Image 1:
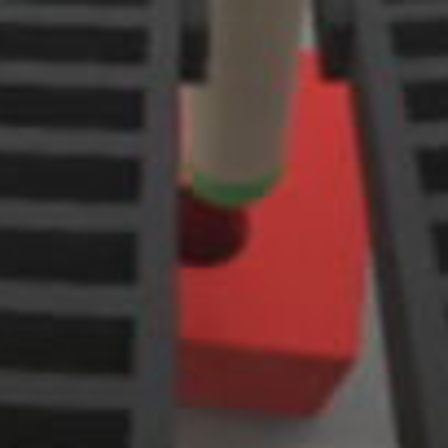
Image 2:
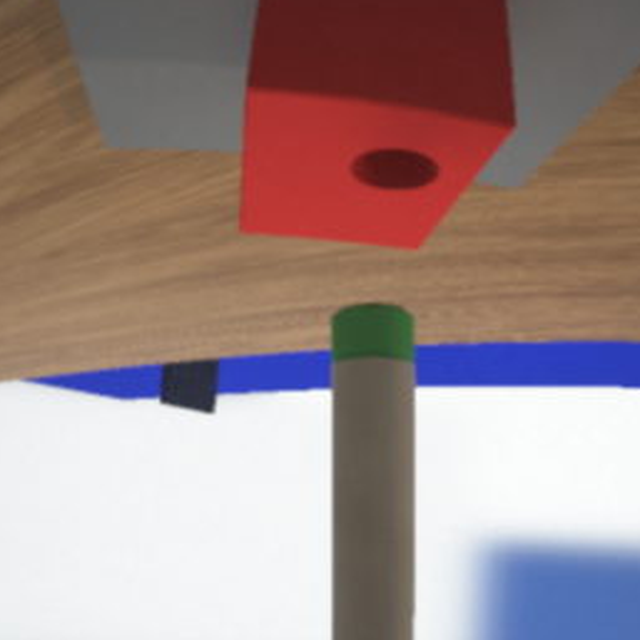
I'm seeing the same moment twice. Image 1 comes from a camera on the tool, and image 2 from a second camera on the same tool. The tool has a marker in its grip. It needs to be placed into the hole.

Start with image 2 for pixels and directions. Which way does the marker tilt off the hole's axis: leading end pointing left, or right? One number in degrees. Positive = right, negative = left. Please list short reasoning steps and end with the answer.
Leading end at (372, 313)
50 mm back along its center line: (373, 613)
If it were straight, that would be at (358, 612)
The difference has a component of 14.7 px right
At about 6.08 px/mm, that's 14.7 / 6.08 = 2.4 mm
Its rear end leans asin(2.4 / 50) = 3° that way, so its leading end points left
So: -3
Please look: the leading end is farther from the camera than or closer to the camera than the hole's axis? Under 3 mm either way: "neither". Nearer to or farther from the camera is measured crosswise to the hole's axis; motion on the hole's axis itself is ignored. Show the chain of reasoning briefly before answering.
Image 2: leading end at (372, 313), hole at (394, 170)
Image 1: leading end at (233, 167), hole at (200, 225)
Let g be the gap along the axis, d the offset away from image 2's camera, and s the offset to the right in image 2
s ≈ -3.0 mm
In image 2 it looks 24.2 mm out along the axis: 0.88 g + 0.48 d + 0.01 s = 24.2
In image 1 it looks 9.3 mm out along the axis: 0.37 g + 0.91 d - 0.18 s = 9.3
Solving: g = 28.6 mm, d = -2.0 mm
So: neither
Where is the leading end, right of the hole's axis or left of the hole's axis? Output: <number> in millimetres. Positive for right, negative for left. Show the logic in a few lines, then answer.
Leading end at (372, 313), hole at (394, 170)
Gap along the axis ≈ 28.7 mm
Pushed straight in, it lands at (378, 165)
Its miss has a component of 16.5 px left
Scale that way ≈ 5.57 px/mm
Offset = 16.5 / 5.57 = 3.0 mm
So: -3.0
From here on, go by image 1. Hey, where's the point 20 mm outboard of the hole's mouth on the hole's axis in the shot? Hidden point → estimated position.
(208, 179)
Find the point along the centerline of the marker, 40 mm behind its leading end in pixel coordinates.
(242, 31)
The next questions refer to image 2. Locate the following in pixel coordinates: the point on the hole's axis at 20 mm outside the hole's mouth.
(391, 269)
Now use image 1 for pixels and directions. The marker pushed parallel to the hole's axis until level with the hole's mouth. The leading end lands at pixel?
(219, 234)
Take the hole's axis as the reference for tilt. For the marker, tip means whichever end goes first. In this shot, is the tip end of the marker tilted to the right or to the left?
It's tilted to the right.
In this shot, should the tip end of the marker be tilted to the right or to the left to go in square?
It should be tilted to the left.
